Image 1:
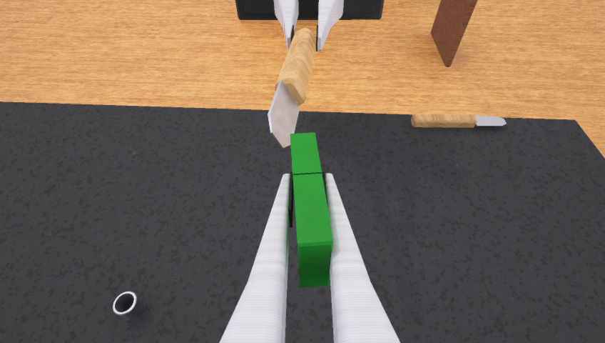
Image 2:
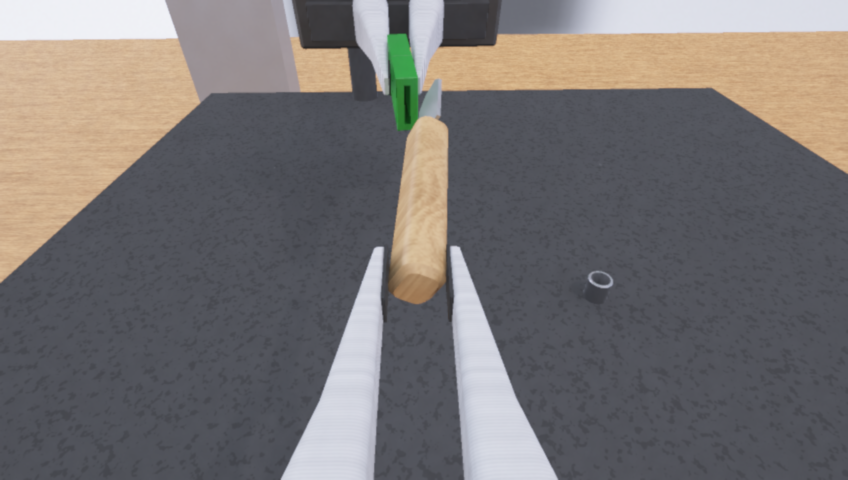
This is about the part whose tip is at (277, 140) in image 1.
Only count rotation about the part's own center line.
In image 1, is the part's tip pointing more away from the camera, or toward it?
Toward
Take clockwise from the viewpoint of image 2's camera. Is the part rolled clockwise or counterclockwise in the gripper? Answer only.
Clockwise
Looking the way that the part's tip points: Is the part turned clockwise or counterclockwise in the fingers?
Clockwise
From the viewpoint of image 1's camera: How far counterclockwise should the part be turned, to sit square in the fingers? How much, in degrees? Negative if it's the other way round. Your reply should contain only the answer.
-27.7
